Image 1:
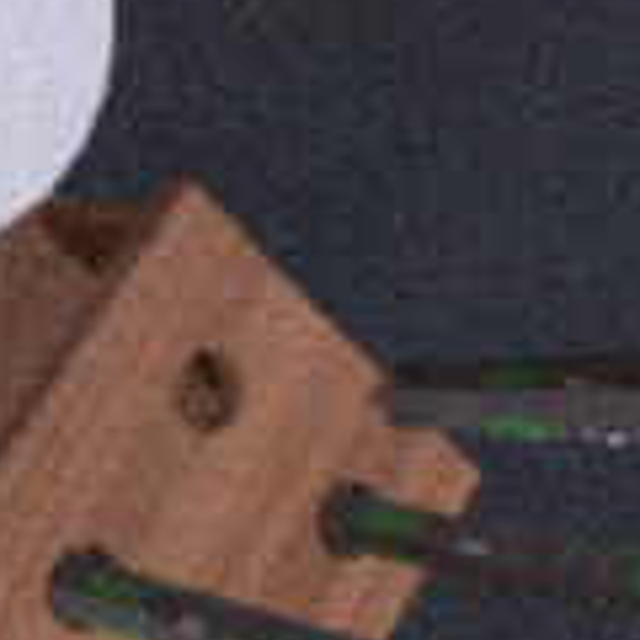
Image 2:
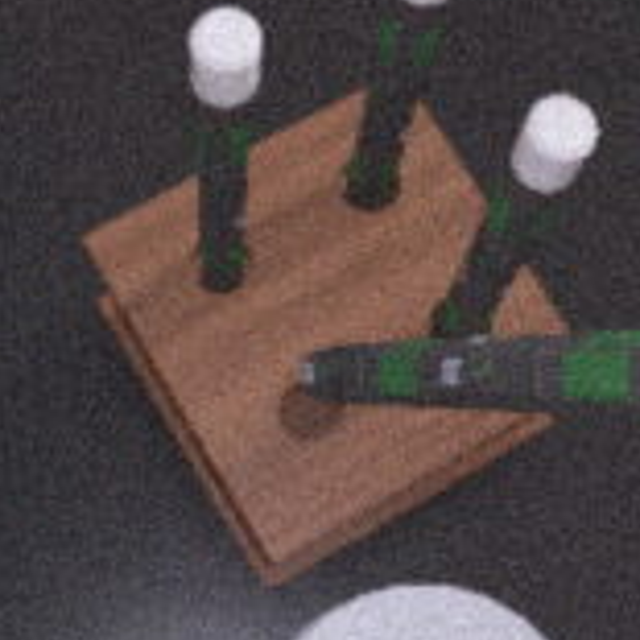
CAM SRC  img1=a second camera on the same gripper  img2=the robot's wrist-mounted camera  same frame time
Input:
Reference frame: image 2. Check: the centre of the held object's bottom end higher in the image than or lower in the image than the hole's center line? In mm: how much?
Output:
0.5 mm lower
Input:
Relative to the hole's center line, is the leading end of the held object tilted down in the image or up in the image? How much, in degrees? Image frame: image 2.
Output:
13 degrees up
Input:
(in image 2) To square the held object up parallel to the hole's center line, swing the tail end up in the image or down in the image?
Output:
Up
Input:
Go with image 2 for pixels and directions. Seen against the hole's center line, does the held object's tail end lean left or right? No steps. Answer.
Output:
Right
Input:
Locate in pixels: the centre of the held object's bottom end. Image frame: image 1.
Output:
(368, 396)
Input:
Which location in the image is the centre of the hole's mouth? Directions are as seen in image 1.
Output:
(209, 391)
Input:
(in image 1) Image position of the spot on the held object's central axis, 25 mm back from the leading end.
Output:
(443, 396)
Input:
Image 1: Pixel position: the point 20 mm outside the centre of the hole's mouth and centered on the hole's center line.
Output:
(304, 408)
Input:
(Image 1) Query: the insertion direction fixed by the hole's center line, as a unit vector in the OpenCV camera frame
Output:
[-0.68, -0.10, 0.72]
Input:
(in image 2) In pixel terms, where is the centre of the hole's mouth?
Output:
(309, 410)
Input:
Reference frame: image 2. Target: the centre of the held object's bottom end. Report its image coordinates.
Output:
(291, 373)
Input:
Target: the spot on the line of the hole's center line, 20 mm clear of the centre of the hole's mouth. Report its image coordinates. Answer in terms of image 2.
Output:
(316, 382)
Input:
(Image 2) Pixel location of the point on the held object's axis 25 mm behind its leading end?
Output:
(349, 373)
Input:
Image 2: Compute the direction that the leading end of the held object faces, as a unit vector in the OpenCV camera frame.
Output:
[-0.38, 0.00, 0.92]
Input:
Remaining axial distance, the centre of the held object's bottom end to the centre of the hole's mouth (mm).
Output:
27.5 mm
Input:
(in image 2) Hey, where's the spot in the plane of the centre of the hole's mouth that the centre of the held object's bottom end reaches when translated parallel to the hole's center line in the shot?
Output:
(284, 413)
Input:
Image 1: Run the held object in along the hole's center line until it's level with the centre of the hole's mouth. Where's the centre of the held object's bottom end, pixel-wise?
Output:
(233, 375)
